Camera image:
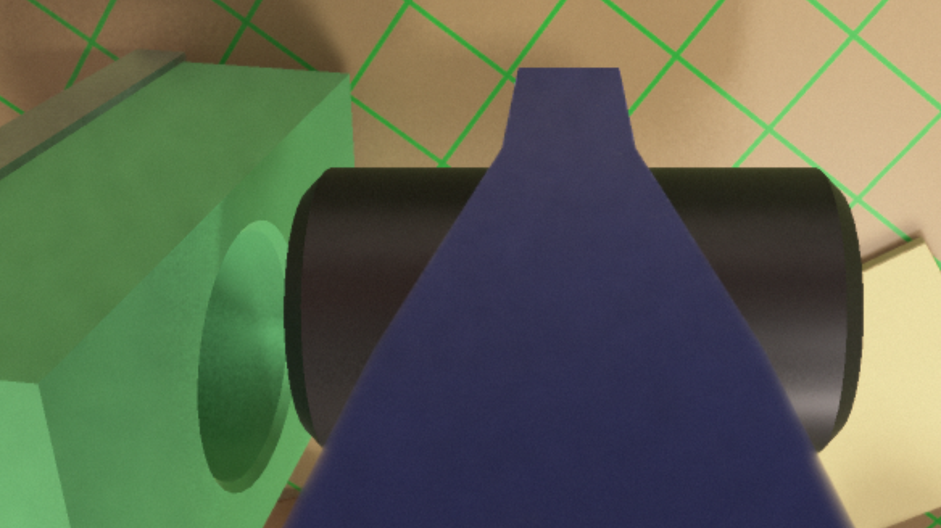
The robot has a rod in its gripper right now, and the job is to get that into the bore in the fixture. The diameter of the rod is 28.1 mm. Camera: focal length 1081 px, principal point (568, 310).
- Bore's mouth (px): (254, 356)
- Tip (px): (315, 310)
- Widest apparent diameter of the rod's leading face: 245 px
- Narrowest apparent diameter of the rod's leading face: 58 px
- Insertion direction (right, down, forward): [-0.99, -0.08, 0.07]
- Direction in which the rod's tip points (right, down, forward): [-1.00, 0.00, 0.00]
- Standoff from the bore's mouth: 11.3 mm
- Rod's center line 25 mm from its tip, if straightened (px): (568, 332)
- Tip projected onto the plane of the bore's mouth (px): (204, 301)

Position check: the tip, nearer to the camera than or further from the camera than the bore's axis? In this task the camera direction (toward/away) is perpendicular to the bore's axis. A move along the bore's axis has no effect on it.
Nearer

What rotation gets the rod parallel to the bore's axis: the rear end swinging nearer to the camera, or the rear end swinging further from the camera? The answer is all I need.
Nearer

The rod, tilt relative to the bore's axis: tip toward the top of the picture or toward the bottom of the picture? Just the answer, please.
Down

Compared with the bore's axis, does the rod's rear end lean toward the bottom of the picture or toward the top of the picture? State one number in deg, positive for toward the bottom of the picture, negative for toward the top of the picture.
-5

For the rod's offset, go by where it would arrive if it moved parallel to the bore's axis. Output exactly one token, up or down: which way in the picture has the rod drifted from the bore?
up
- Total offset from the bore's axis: 16.5 mm
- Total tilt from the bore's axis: 6°
